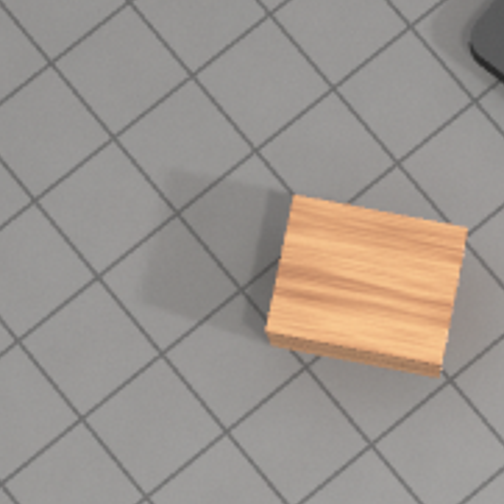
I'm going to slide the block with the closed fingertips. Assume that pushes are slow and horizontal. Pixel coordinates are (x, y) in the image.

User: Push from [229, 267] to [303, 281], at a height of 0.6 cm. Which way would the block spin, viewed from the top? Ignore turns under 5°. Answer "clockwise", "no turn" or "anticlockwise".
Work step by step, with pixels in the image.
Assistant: In the image, it goes mostly right.
The center of mass is at [367, 288]. Projected to the push's height, it's at [368, 292].
The push's line passes through the center of mass.
Pushing right, through the center of mass, slides it with almost no turn.
Answer: no turn
